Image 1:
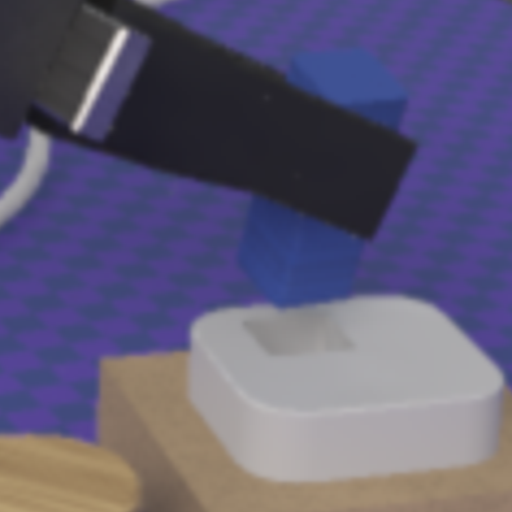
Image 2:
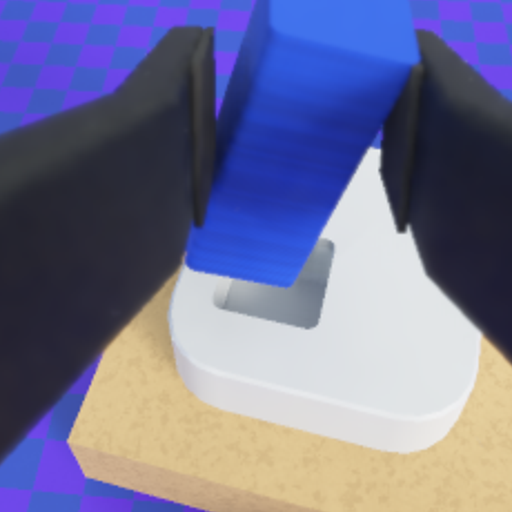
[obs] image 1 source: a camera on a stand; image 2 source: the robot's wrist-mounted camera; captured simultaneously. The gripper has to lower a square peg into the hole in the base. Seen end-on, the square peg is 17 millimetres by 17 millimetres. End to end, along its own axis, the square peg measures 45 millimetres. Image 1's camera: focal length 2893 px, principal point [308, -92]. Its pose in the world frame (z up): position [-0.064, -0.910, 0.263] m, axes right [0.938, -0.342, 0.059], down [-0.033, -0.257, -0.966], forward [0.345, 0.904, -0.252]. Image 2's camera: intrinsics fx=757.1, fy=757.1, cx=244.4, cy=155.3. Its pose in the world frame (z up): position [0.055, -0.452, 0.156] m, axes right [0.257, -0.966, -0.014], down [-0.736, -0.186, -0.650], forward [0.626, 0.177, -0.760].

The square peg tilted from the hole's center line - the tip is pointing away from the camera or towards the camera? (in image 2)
towards
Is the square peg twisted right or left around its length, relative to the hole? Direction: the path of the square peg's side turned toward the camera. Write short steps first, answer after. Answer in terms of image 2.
Across its tip, its midline runs from [188, 223] to [293, 244]
Matched to the hole, that would run from [191, 214] to [292, 253]
So it's rolled about 12° right
Final answer: right
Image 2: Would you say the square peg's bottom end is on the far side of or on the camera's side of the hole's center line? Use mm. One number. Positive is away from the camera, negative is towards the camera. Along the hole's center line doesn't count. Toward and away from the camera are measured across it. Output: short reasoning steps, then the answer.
Image 2: tip at [242, 234], hole at [275, 272]
Image 1: tip at [291, 278], hole at [298, 335]
Let g be the gap along the axis, d the offset away from image 2's camera, and s the offset to the right in image 2
s ≈ -5.3 mm
In image 2 it looks 5.8 mm out along the axis: 0.53 g + 0.85 d + 0.03 s = 5.8
In image 1 it looks 10.5 mm out along the axis: 0.92 g + 0.23 d - 0.32 s = 10.5
Solving: g = 9.3 mm, d = 1.2 mm
Final answer: 1.2
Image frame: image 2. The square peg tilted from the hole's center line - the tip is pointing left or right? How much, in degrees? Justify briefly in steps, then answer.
Tip at [242, 234]
30 mm back along its center line: [301, 98]
If it were straight, that would be at [238, 98]
The difference has a component of 63.0 px right
At about 7.83 px/mm, that's 63.0 / 7.83 = 8.0 mm
Its upper end leans asin(8.0 / 30) = 15° that way, so its tip points left
Final answer: left, 15°
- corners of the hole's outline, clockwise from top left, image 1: [239, 320], [326, 313], [358, 349], [270, 357]
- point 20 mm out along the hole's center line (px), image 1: [304, 235]
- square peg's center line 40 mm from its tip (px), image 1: [343, 100]
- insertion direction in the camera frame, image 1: [-0.06, 0.97, 0.25]
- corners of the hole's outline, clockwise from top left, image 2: [237, 220], [337, 240], [317, 331], [209, 306]
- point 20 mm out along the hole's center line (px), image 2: [277, 199]
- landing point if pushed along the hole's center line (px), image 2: [242, 265]
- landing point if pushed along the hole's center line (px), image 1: [288, 323]
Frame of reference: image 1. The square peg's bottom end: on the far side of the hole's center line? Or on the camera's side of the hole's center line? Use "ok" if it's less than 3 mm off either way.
far side
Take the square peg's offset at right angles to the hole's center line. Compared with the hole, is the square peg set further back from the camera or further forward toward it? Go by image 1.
Further back
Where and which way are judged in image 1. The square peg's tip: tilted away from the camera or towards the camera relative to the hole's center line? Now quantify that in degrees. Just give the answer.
away, 12°
